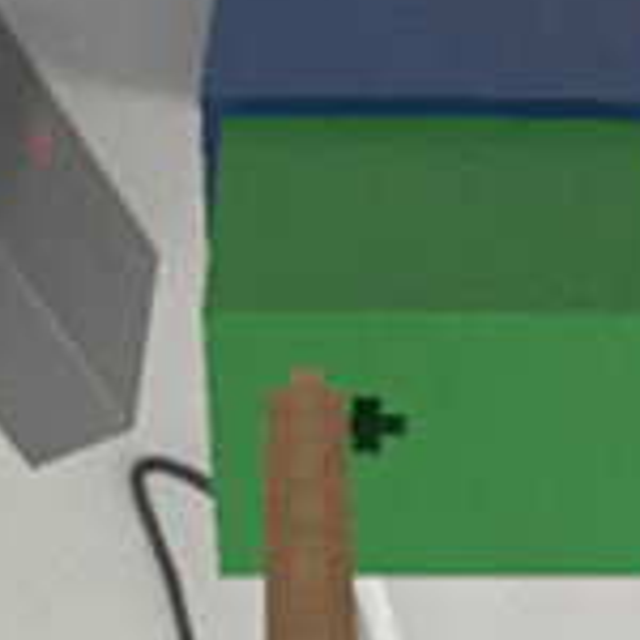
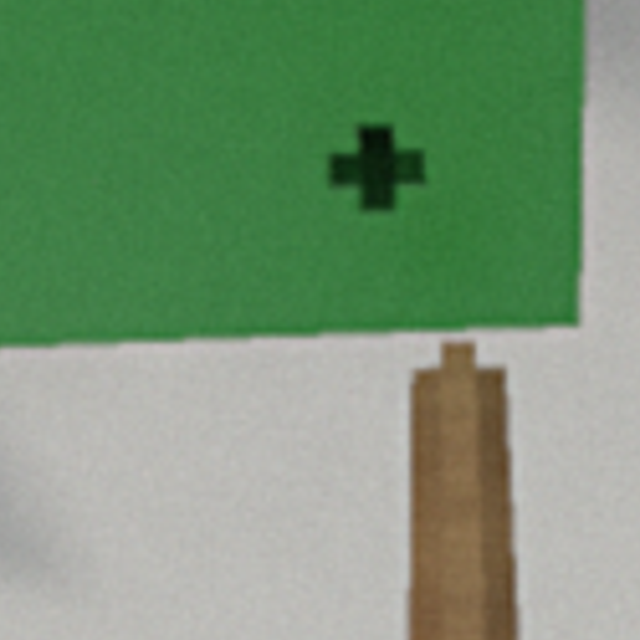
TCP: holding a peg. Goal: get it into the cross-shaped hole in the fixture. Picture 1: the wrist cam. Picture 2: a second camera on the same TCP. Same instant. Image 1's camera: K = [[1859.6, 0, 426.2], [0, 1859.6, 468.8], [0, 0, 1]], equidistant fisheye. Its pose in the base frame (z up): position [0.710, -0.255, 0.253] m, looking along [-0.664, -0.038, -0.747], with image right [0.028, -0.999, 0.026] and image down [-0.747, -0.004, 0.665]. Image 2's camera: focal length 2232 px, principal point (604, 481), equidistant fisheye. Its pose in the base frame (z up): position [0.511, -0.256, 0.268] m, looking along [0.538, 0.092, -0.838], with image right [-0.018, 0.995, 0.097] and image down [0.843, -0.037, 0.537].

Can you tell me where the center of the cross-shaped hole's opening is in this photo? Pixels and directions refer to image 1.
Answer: (366, 426)
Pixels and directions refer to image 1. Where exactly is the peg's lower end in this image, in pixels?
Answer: (306, 401)
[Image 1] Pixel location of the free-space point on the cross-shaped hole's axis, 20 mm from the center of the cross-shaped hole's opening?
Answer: (367, 562)
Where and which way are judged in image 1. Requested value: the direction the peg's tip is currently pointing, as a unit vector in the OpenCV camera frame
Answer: [-0.06, -0.60, 0.80]
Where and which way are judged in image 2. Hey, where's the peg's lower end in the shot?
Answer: (459, 381)
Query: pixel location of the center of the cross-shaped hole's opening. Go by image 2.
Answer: (378, 170)
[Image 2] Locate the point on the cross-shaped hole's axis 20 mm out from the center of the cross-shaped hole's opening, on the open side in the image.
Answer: (380, 286)
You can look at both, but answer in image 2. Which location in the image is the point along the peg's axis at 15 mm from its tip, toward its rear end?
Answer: (461, 498)
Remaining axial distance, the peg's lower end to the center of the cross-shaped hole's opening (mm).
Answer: 11.6 mm
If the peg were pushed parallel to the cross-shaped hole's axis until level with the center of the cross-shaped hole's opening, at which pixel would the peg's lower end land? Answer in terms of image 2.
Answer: (453, 311)
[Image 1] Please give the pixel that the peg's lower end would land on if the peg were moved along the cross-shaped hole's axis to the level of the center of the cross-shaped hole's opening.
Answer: (308, 327)
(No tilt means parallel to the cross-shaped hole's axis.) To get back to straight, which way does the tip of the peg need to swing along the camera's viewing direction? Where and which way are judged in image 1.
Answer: Toward the camera
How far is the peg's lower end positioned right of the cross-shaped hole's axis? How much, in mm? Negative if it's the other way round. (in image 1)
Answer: -6.0
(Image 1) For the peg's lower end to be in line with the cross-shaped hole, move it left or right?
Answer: right
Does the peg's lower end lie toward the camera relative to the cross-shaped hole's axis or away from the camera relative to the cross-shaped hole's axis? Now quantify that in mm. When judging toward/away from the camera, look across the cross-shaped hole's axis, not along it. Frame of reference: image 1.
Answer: toward, 12.9 mm
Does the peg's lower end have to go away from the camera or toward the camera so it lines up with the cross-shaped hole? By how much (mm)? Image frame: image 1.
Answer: away, 12.9 mm
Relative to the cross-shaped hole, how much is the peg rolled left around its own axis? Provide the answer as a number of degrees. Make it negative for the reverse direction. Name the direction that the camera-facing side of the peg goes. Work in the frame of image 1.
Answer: 0
